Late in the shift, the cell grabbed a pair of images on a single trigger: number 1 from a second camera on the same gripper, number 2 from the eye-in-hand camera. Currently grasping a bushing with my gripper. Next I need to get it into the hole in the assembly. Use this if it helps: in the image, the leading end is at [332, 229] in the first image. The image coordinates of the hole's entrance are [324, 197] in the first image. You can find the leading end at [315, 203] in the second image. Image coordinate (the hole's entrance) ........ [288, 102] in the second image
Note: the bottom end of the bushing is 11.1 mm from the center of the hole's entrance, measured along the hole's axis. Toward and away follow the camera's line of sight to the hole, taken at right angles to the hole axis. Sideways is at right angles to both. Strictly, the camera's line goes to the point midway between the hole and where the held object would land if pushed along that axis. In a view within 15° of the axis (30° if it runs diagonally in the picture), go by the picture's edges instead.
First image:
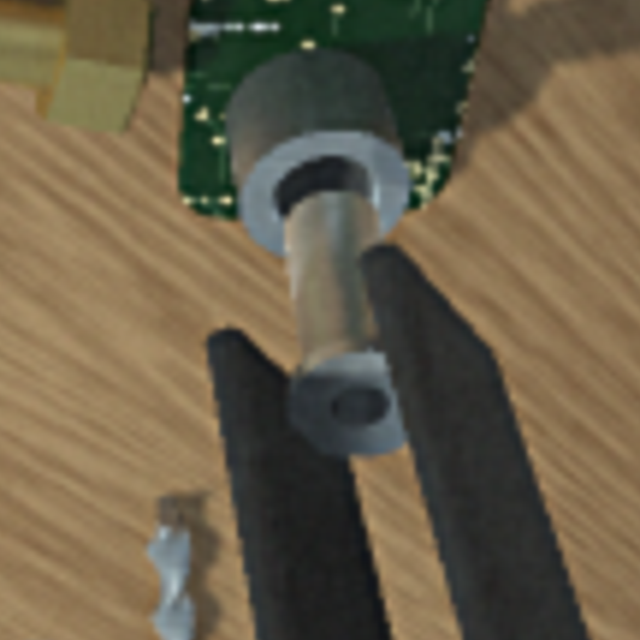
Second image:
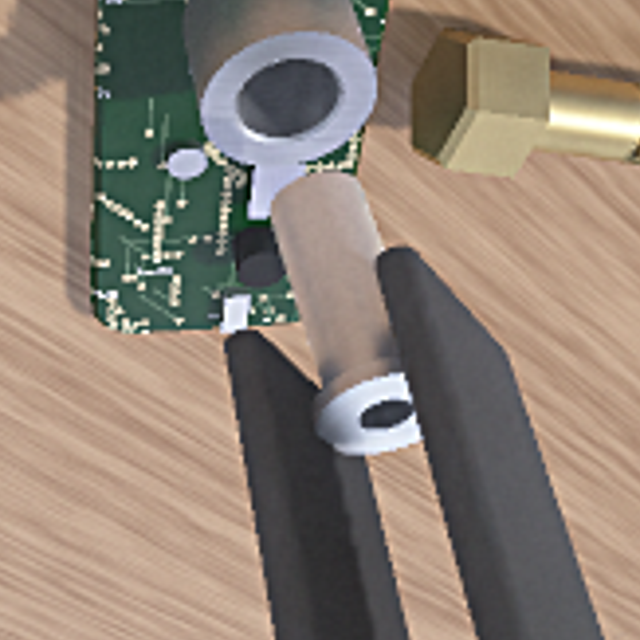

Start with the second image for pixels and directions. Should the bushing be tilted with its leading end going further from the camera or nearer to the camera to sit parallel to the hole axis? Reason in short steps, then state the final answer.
If it were straight, the bushing would be seen about 46° from end-on
It's seen about 51° from end-on
Its tail end leans 51 - 46 = 5° further from the camera, so its leading end points nearer to the camera
=> Further

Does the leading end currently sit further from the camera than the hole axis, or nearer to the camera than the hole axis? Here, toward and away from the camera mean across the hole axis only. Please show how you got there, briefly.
The second image: leading end at [315, 203], hole at [288, 102]
The first image: leading end at [332, 229], hole at [324, 197]
Let g be the gap along the axis, d the offset away from the second image's camera, and s the offset to the right in the second image
s ≈ -0.1 mm
In the second image it looks 11.2 mm out along the axis: 0.67 g + 0.74 d = 11.2
In the first image it looks 3.5 mm out along the axis: 0.66 g - 0.75 d + 0.01 s = 3.5
Solving: g = 11.1 mm, d = 5.1 mm
=> Further

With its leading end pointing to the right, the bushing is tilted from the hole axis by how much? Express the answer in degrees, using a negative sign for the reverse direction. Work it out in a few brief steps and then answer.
Leading end at [315, 203]
20 mm back along its center line: [364, 350]
If it were straight, that would be at [354, 342]
The difference has a component of 8.1 px to the right
At about 10.36 px/mm, that's 8.1 / 10.36 = 0.8 mm
Its tail end leans asin(0.8 / 20) = 2° that way, so its leading end points to the left
=> -2
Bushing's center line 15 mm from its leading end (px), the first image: [346, 319]
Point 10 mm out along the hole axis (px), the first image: [338, 256]
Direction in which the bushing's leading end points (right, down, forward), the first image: [0.10, -0.65, 0.75]
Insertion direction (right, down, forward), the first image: [0.03, -0.71, 0.70]
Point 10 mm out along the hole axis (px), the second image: [305, 163]
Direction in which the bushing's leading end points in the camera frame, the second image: [-0.10, -0.80, 0.60]
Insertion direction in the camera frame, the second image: [-0.03, -0.75, 0.66]
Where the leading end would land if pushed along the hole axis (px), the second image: [296, 135]
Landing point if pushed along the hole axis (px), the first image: [316, 164]

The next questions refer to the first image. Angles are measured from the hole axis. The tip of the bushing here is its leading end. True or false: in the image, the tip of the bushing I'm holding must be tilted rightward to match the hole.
False
